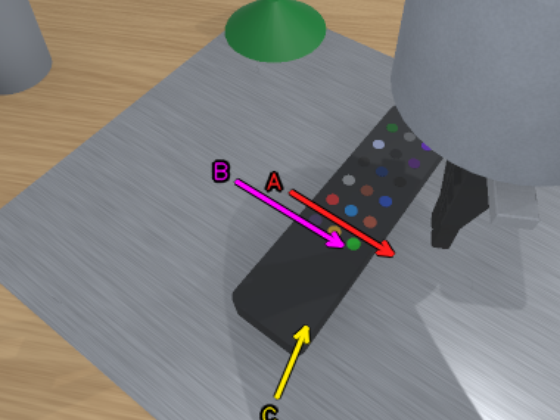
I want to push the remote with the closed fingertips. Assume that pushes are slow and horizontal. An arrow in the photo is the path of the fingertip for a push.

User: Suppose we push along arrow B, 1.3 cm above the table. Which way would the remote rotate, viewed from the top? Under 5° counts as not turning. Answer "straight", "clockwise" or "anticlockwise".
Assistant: anticlockwise
